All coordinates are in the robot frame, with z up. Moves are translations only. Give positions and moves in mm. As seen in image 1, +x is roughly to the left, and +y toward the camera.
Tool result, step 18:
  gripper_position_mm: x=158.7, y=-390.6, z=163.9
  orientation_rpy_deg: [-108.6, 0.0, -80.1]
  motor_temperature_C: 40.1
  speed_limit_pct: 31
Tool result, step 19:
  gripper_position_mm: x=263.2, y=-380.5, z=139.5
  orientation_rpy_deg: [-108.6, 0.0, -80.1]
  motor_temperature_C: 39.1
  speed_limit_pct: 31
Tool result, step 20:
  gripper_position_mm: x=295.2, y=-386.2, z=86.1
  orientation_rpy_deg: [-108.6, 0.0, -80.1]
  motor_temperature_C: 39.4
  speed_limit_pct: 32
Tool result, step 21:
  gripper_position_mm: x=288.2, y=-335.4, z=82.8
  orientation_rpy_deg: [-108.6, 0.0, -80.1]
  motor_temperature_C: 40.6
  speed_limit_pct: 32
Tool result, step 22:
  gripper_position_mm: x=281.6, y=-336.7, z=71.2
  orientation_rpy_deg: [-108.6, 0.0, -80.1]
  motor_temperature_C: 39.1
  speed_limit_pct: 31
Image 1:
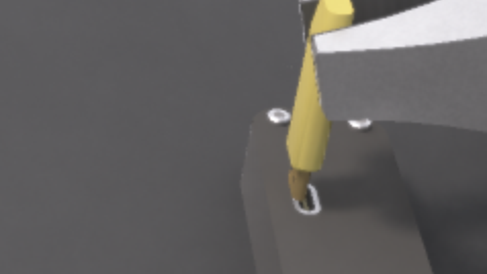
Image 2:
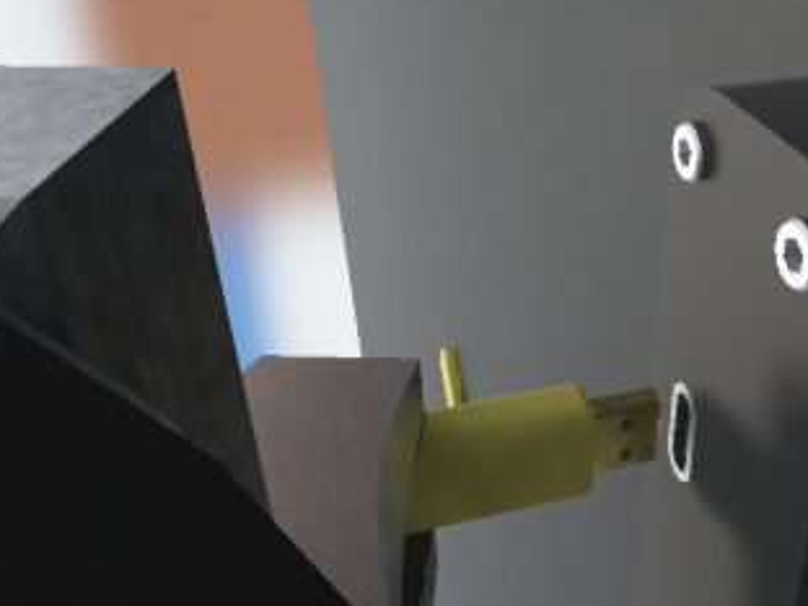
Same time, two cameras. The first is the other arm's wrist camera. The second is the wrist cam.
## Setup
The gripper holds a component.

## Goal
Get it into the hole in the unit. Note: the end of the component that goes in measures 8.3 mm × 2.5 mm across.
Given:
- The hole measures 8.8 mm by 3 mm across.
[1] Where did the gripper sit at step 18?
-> x=158.7, y=-390.6, z=163.9

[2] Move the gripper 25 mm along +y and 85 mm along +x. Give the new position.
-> x=366.6, y=-311.7, z=71.2
